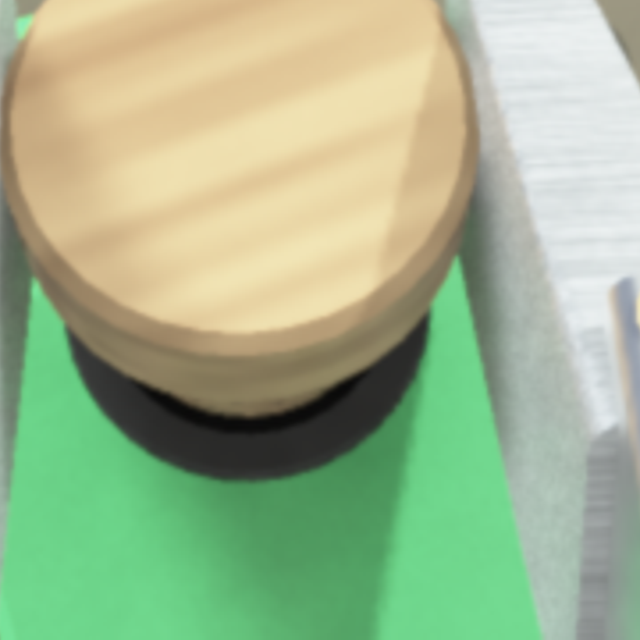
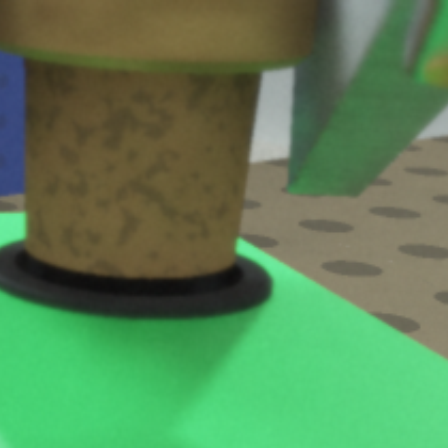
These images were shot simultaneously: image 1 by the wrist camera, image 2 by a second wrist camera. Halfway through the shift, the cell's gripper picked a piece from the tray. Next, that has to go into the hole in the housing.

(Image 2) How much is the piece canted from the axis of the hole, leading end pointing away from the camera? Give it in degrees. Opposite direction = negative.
0

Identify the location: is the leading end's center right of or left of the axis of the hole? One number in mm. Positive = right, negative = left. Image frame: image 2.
0.0
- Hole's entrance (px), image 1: (246, 283)
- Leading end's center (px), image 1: (246, 276)
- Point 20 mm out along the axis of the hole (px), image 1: (241, 174)
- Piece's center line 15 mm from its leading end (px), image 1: (241, 196)
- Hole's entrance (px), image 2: (128, 265)
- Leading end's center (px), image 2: (130, 249)
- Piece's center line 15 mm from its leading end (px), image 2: (141, 85)
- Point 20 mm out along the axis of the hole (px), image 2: (145, 44)
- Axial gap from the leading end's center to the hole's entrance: 1.5 mm
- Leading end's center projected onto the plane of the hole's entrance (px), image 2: (128, 265)
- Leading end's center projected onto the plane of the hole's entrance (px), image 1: (246, 284)
